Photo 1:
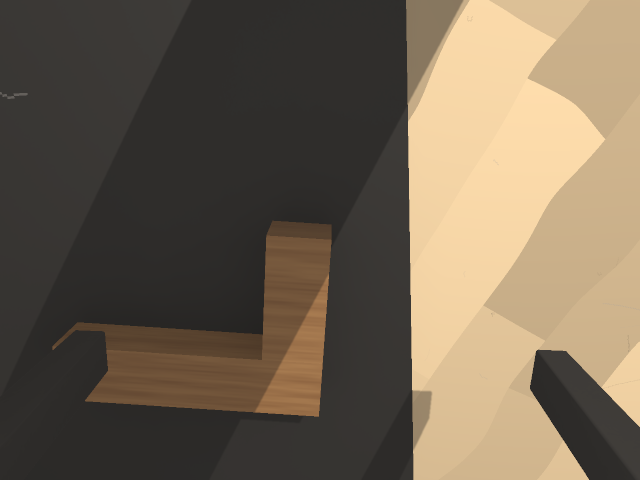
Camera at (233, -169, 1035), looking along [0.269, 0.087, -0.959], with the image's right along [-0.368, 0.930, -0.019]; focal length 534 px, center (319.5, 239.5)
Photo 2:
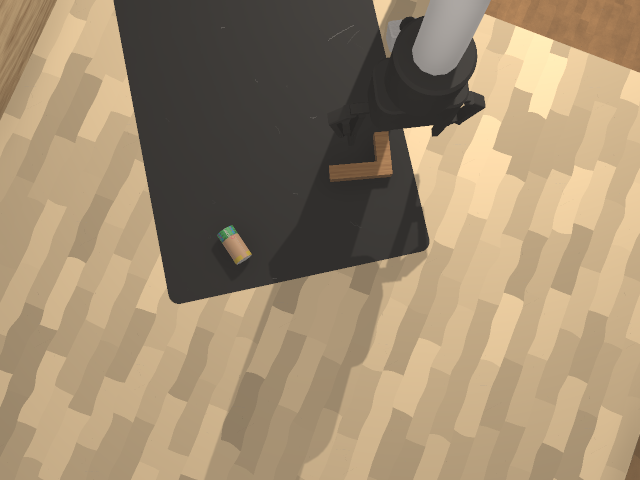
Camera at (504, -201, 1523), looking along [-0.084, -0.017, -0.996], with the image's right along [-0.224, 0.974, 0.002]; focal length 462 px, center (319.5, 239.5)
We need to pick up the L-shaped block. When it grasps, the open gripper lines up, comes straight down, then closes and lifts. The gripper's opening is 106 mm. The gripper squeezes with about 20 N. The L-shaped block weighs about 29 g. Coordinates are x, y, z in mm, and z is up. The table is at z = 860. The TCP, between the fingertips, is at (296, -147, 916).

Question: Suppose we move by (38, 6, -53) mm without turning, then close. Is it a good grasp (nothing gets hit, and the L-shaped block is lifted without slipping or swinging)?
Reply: No.

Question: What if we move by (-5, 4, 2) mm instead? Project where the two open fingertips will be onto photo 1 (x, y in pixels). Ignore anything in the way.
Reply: (122, 344) and (558, 363)

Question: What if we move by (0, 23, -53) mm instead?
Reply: (231, 300) and (536, 313)
